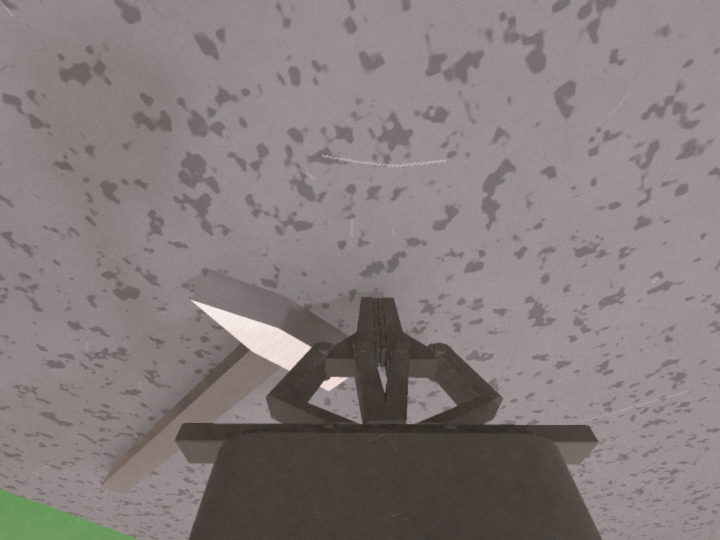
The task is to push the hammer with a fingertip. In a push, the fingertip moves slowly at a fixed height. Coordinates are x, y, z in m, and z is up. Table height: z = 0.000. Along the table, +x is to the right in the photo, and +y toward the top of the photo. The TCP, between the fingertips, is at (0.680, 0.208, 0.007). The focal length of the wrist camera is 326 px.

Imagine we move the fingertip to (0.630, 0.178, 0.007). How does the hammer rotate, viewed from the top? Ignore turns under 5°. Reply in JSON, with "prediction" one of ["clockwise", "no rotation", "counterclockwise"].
{"prediction": "no rotation"}

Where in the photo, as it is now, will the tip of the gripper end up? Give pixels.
(280, 347)
